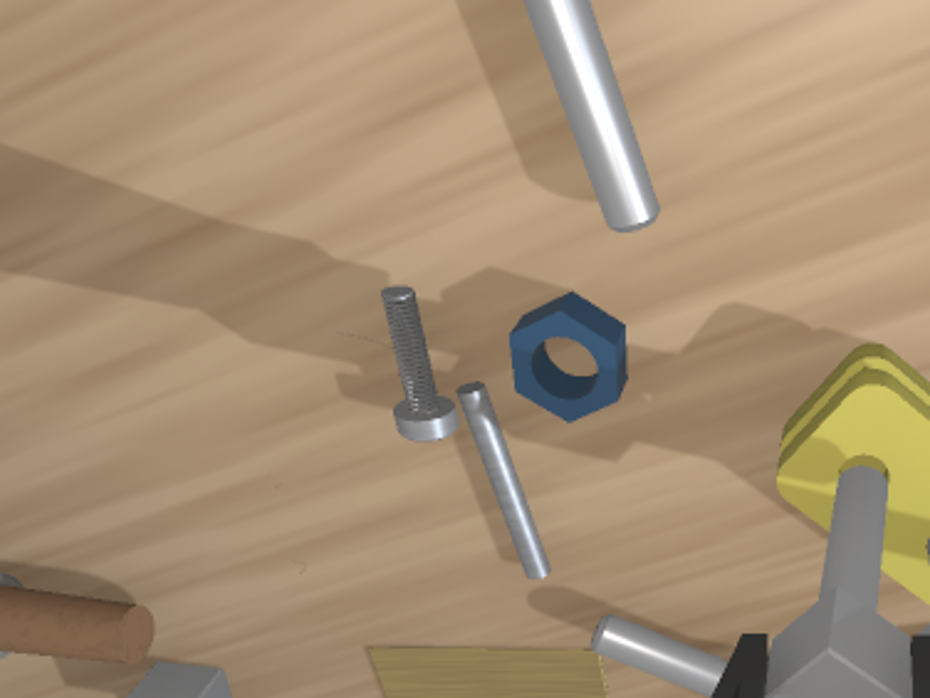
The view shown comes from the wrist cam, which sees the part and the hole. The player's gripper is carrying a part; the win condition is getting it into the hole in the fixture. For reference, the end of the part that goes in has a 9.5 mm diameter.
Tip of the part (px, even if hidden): (863,483)
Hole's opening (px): (863,477)
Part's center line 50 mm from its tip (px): (838,674)
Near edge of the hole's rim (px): (863,454)
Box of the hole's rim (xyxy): [837, 454, 889, 500]
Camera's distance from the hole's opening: 18.9 cm
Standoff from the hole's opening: 4.2 mm
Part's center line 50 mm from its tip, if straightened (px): (864,658)
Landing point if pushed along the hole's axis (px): (863,472)
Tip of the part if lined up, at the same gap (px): (863,489)
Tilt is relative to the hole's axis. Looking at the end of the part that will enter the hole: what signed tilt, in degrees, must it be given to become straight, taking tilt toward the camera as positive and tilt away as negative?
-4°
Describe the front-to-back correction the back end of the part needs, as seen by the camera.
Leaning toward the camera
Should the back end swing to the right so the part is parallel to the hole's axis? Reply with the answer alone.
Yes
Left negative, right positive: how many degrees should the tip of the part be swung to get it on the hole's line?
-4°
